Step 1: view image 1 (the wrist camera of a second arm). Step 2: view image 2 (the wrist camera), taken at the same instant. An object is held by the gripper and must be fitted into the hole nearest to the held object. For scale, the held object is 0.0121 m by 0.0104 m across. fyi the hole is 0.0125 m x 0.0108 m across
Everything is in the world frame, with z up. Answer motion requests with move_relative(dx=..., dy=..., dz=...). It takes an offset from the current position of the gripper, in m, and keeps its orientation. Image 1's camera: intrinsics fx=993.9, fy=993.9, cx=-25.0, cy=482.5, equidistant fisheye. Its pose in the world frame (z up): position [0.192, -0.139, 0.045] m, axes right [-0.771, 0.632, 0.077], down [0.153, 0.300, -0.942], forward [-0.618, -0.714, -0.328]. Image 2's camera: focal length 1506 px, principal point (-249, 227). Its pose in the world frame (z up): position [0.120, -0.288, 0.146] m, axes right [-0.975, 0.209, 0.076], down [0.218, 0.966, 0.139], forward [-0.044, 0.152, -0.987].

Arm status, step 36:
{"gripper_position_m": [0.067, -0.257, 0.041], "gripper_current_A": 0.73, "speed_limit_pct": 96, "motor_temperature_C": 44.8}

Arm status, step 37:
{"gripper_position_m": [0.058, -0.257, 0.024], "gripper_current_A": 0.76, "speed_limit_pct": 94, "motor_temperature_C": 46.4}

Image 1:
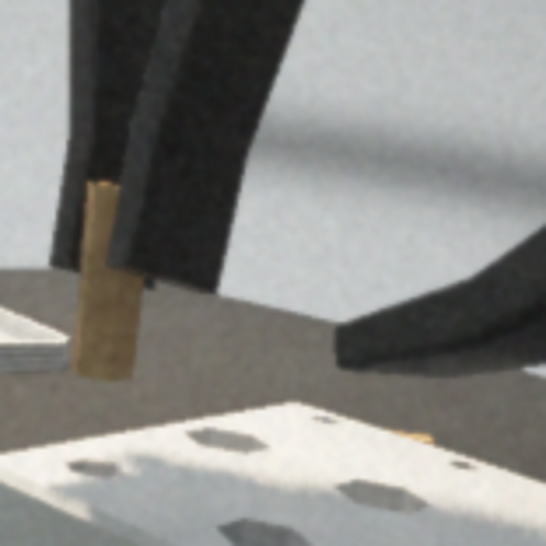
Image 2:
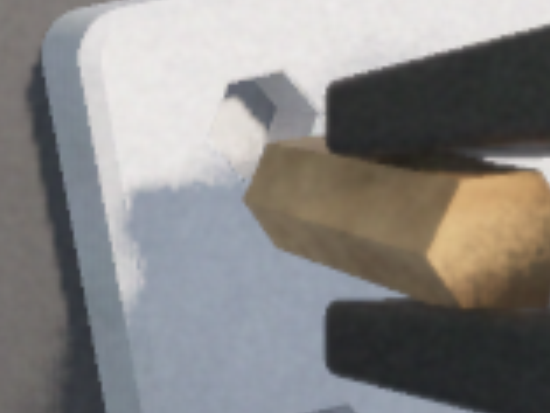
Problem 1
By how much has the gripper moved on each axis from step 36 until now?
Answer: [-0.009, 0.000, -0.017]
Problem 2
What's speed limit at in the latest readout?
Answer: 94%
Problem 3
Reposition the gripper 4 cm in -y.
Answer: move_relative(dx=0.000, dy=-0.040, dz=0.000)
